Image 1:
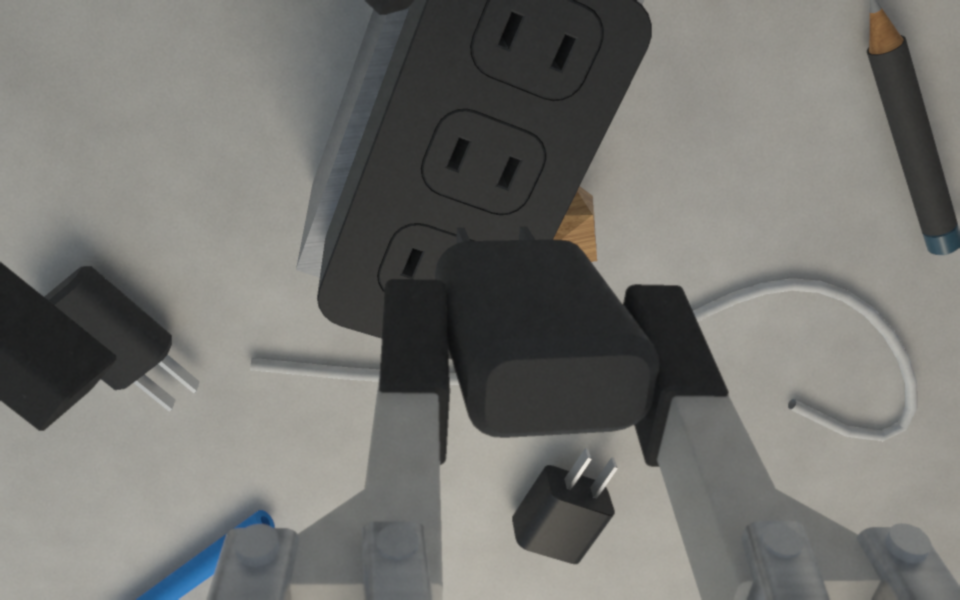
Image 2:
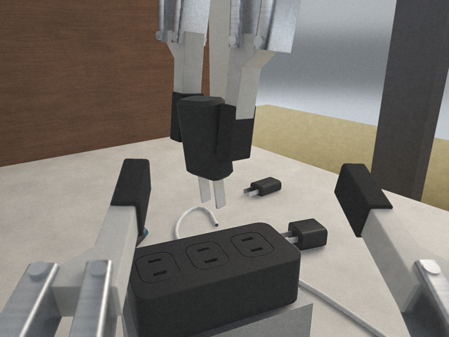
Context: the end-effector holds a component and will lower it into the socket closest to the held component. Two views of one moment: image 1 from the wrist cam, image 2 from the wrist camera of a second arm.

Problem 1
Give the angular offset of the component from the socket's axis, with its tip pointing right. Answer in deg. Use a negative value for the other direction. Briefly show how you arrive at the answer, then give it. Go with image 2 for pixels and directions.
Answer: Tip at (213, 204)
50 mm back along its center line: (202, 116)
If it were straight, that would be at (212, 116)
The difference has a component of 10.2 px left
At about 1.94 px/mm, that's 10.2 / 1.94 = 5.3 mm
Its tail end leans asin(5.3 / 50) = 6° that way, so its tip points right
So: 6
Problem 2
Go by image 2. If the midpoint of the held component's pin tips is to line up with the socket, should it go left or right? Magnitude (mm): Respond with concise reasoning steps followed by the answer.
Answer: Tip at (213, 204), socket at (206, 254)
Gap along the axis ≈ 31.9 mm
Pushed straight in, it lands at (214, 252)
Its miss has a component of 7.3 px right
Scale that way ≈ 1.69 px/mm
Offset = 7.3 / 1.69 = 4.3 mm
So: left, 4.3 mm
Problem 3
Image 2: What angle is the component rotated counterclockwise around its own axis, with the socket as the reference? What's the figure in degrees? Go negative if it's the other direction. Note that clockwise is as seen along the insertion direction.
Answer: 20
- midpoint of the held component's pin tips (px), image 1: (491, 241)
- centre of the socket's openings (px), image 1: (483, 163)
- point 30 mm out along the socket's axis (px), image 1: (498, 217)
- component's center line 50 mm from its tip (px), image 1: (551, 361)
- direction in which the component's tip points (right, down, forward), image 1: [-0.17, -0.42, 0.89]
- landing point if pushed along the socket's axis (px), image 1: (476, 181)
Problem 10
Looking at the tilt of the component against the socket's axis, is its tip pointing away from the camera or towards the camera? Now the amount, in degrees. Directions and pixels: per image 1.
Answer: away, 3°
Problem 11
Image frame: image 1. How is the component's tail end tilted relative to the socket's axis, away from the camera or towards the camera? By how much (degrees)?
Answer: towards, 3°
